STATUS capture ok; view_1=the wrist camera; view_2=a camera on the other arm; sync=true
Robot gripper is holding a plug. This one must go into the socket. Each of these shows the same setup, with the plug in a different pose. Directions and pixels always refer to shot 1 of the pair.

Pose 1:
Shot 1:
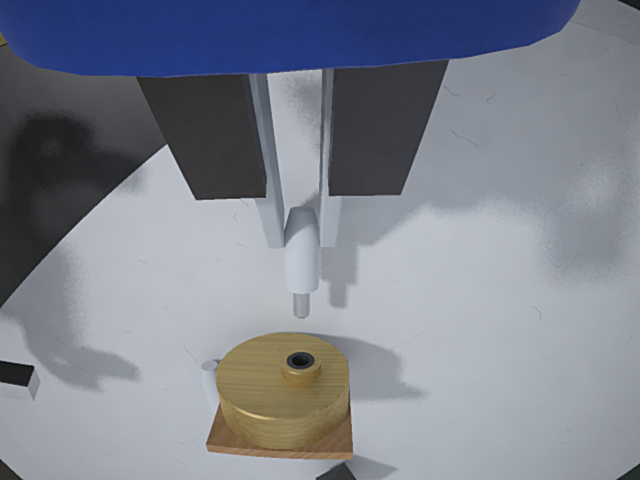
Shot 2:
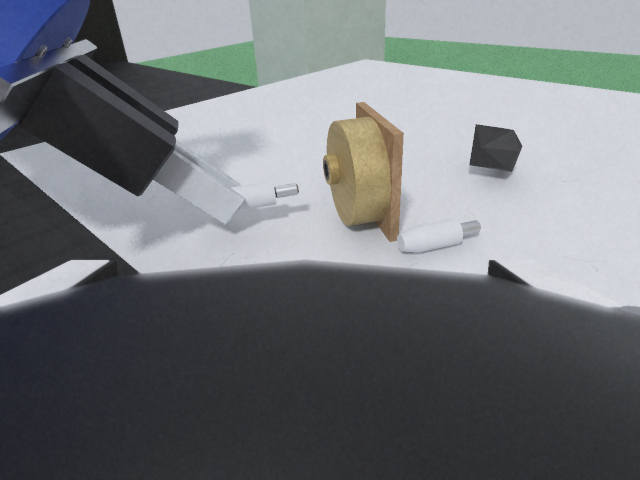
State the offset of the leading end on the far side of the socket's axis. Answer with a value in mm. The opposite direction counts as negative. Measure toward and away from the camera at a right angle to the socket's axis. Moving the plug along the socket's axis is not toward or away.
7.1

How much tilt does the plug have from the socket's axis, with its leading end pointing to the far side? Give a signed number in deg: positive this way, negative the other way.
-2

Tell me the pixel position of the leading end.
(301, 315)

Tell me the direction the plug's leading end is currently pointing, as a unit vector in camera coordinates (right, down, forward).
[-0.02, 0.95, 0.30]

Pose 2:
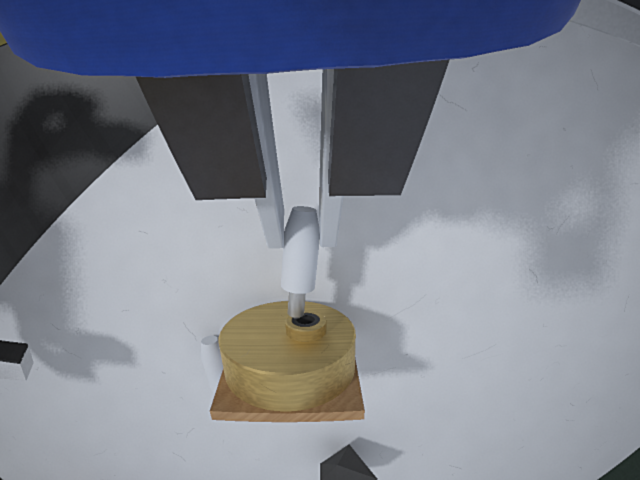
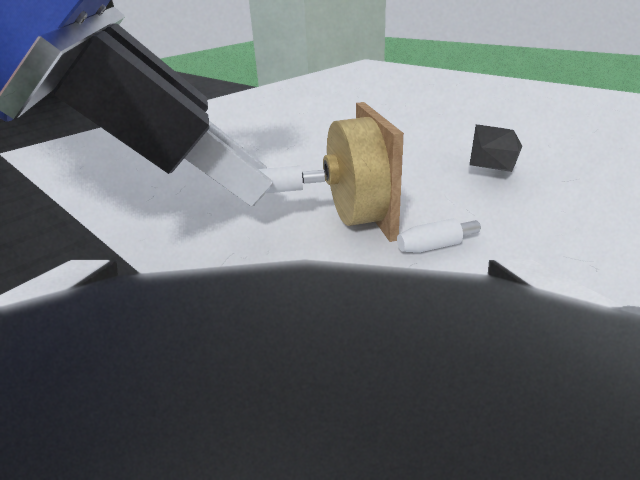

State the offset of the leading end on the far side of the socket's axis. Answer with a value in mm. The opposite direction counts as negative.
1.3

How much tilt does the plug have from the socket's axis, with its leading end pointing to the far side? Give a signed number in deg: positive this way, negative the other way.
1

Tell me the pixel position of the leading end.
(295, 315)

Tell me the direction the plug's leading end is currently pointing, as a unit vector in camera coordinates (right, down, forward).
[-0.09, 0.95, 0.30]
